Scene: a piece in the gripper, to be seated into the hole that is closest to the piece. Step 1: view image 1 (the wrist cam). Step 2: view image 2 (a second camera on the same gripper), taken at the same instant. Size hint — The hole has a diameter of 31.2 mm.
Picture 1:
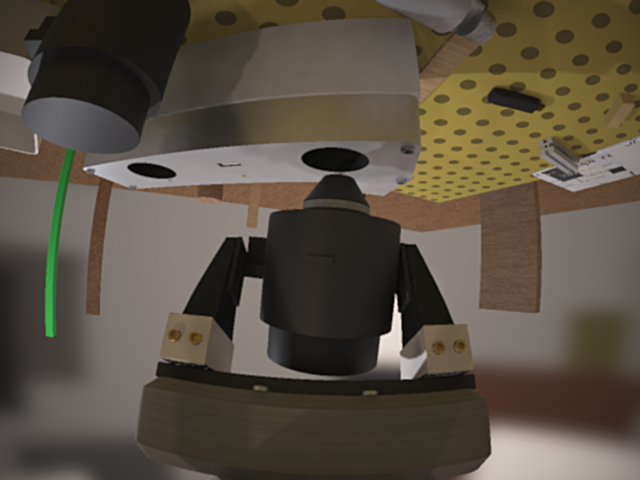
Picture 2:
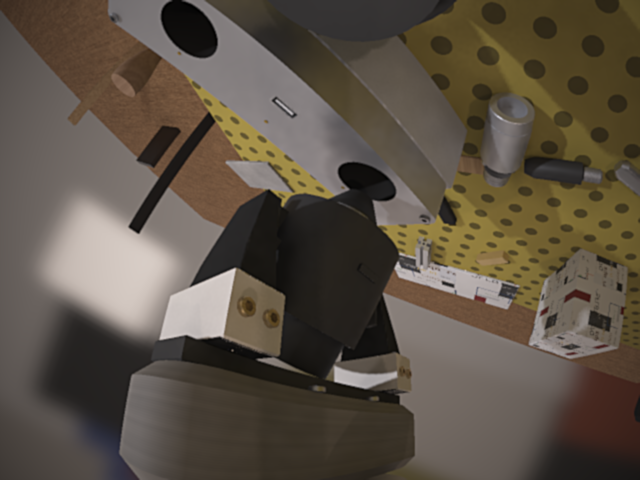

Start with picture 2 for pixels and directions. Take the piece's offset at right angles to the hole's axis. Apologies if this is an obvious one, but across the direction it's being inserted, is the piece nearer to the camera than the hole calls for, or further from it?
further
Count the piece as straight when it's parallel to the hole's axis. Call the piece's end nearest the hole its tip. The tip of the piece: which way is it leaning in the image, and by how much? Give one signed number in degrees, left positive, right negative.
-2.7°
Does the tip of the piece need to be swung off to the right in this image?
No.
